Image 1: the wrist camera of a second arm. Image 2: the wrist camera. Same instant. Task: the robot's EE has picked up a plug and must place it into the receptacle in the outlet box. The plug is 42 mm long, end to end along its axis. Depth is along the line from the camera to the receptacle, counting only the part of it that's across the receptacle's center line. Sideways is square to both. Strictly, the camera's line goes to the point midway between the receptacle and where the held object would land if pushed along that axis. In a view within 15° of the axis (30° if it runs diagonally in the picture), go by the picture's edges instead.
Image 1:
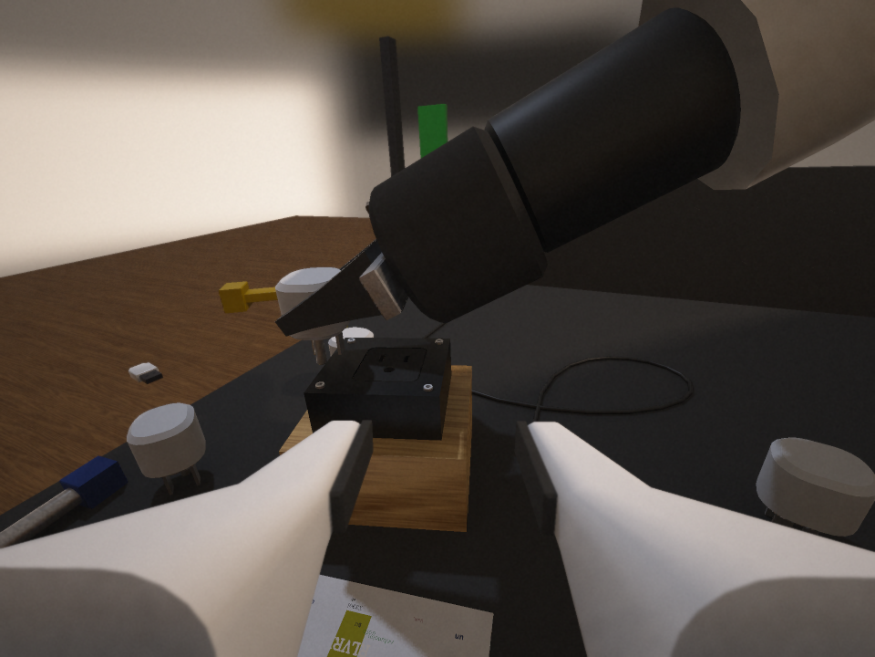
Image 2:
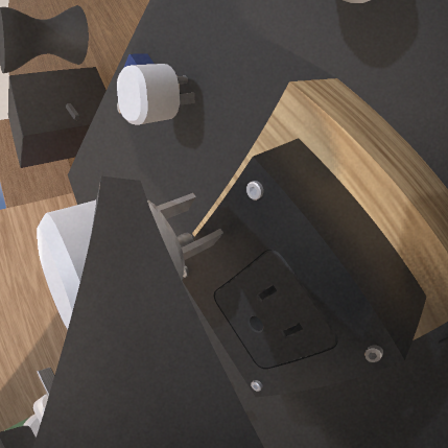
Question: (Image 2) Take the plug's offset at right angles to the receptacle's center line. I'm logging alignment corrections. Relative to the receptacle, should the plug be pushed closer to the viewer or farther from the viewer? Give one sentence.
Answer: It should be pushed closer to the viewer.

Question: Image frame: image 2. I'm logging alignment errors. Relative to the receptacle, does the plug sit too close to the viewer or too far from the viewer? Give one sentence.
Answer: It sits too far from the viewer.

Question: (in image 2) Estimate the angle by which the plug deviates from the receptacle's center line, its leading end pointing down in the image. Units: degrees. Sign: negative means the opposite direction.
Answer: 0.0

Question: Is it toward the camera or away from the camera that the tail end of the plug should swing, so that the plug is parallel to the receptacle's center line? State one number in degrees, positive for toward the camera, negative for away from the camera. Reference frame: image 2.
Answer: 0.0
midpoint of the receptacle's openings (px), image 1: [391, 363]
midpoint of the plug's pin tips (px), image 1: [326, 357]
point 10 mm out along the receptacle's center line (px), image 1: [389, 344]
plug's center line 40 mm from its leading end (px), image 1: [311, 279]
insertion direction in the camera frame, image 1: [0.04, 0.91, 0.42]
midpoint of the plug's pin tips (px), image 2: [197, 228]
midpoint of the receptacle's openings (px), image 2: [267, 318]
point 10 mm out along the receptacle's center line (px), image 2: [242, 339]
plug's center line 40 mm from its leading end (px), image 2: [61, 281]
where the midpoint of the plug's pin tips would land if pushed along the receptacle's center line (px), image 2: [204, 225]
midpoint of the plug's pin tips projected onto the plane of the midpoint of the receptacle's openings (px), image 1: [327, 362]

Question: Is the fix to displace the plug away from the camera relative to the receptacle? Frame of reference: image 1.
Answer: No

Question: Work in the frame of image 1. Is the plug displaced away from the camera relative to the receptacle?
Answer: Yes
